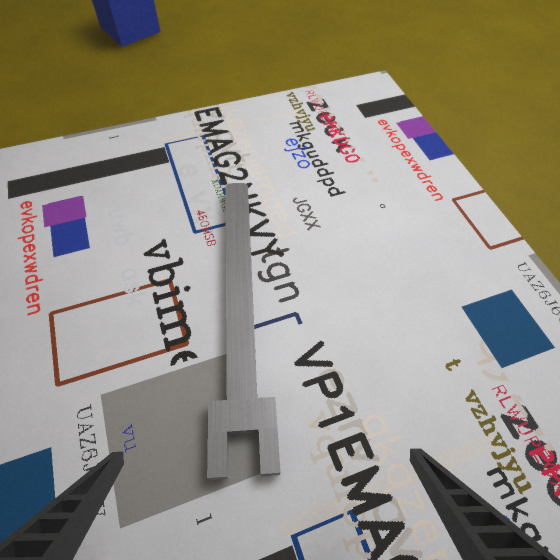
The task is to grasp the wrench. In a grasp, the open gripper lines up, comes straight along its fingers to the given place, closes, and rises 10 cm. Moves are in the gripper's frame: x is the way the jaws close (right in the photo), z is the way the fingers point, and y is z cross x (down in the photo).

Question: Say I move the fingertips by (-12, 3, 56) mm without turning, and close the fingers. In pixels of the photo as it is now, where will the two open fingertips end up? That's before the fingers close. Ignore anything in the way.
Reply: (139, 397) and (346, 395)

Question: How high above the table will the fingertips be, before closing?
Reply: 6 mm

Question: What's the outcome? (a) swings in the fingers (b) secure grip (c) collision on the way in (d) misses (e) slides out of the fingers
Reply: b
